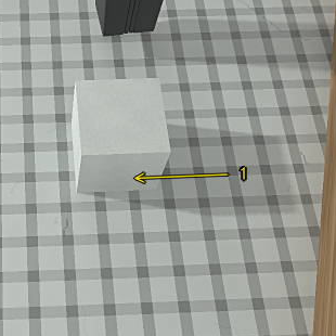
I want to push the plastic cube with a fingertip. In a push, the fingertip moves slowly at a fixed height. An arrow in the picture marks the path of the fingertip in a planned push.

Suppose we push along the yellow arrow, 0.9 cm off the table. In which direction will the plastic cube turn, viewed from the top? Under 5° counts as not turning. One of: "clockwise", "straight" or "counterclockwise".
clockwise
